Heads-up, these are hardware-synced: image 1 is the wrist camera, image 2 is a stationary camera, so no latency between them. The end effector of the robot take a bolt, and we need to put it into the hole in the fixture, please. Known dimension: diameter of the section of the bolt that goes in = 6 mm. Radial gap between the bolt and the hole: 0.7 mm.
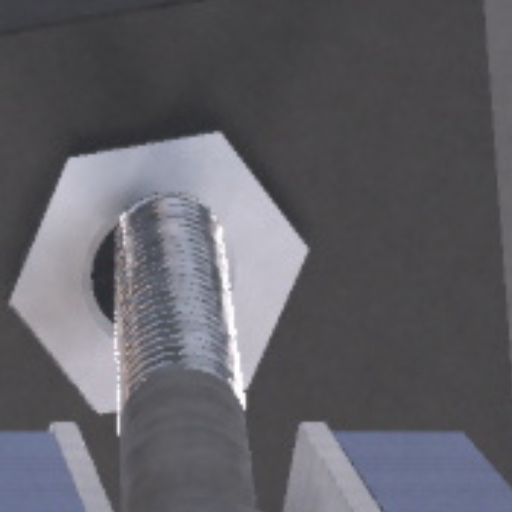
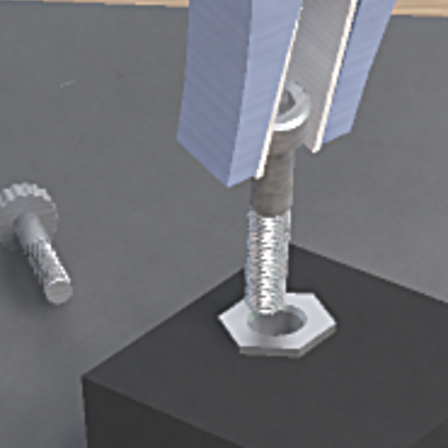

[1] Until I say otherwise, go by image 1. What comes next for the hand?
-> Tilt the bolt's back end 11° right and 18° toward the top of the picture, pivoting on its tip. Shift the bolt 2.3 mm toward the bottom of the picture. Then guide it straight in.
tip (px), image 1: (167, 238)
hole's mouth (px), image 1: (158, 275)
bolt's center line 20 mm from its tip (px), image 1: (179, 396)
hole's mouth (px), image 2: (276, 319)
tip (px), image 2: (264, 300)
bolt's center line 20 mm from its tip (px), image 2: (269, 214)
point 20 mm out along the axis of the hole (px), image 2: (272, 201)
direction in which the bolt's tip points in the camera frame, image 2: [-0.01, 0.58, 0.81]
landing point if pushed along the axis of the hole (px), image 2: (265, 314)
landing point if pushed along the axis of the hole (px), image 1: (156, 235)
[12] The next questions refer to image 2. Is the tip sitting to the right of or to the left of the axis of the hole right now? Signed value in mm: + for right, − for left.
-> -1.7
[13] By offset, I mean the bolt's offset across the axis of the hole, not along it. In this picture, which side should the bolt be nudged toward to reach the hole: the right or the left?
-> It should be nudged toward the right.
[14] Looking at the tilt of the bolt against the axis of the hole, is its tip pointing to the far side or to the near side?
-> far side
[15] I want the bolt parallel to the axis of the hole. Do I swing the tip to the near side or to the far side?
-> near side
